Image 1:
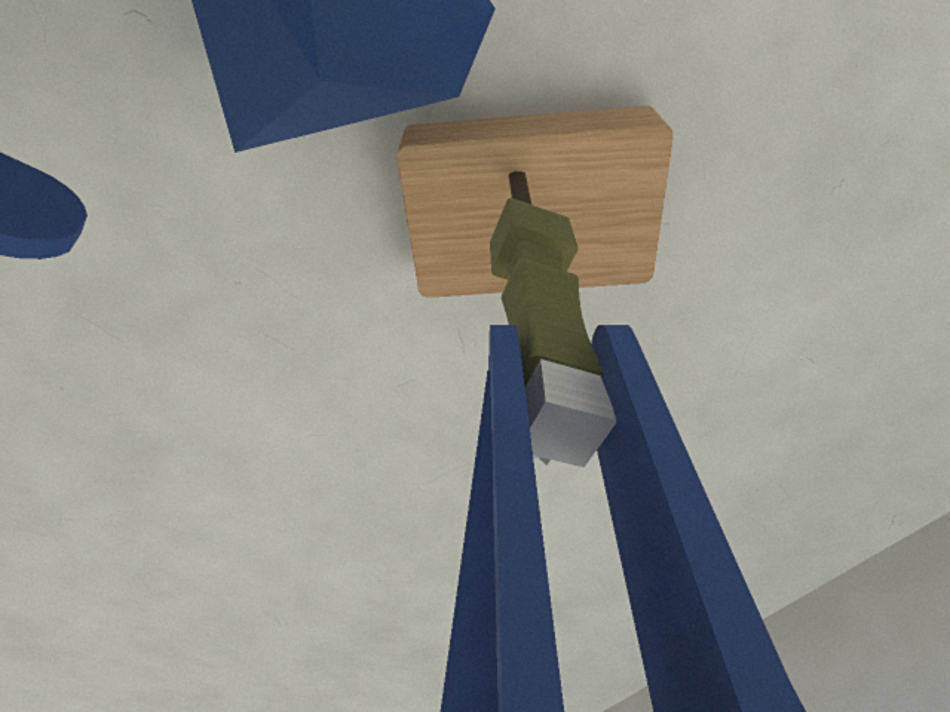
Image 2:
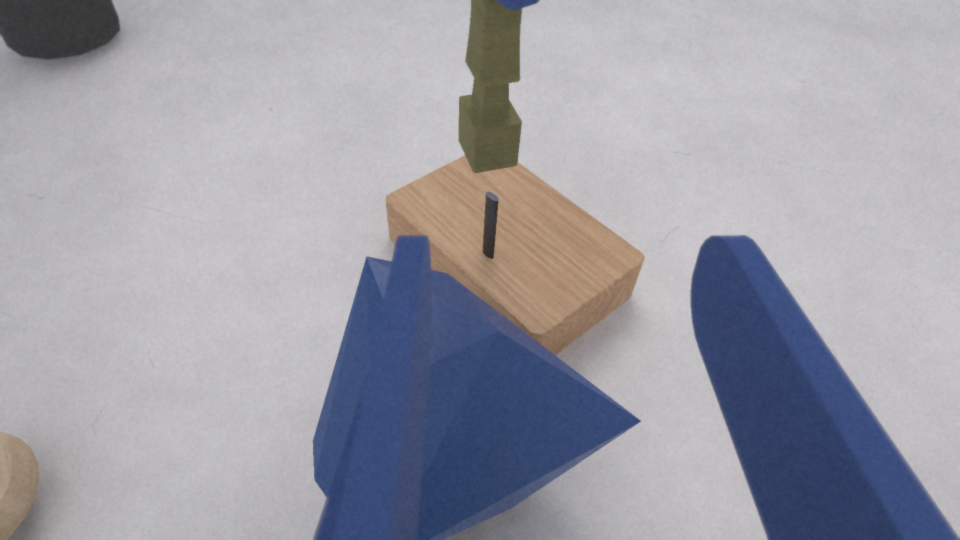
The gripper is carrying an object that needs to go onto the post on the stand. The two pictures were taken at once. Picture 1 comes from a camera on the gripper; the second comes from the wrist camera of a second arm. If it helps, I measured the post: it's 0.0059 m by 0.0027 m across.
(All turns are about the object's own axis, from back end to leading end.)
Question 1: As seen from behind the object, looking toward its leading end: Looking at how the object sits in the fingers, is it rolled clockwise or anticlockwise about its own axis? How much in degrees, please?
19 degrees clockwise
